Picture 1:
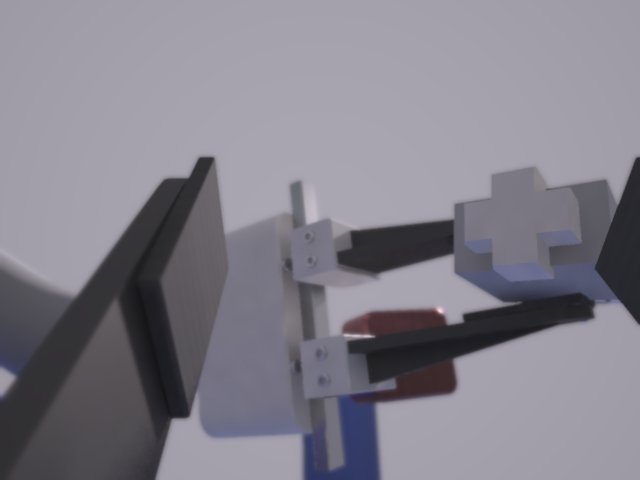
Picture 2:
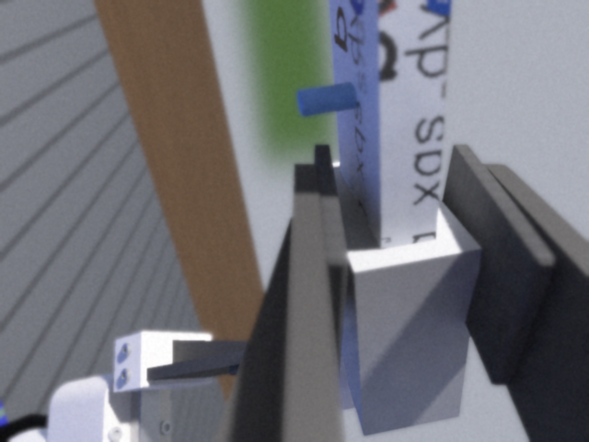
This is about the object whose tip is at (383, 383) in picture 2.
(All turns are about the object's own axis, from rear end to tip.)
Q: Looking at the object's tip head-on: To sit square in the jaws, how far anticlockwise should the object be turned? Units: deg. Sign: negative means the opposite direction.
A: 8
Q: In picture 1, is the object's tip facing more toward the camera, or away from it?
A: toward
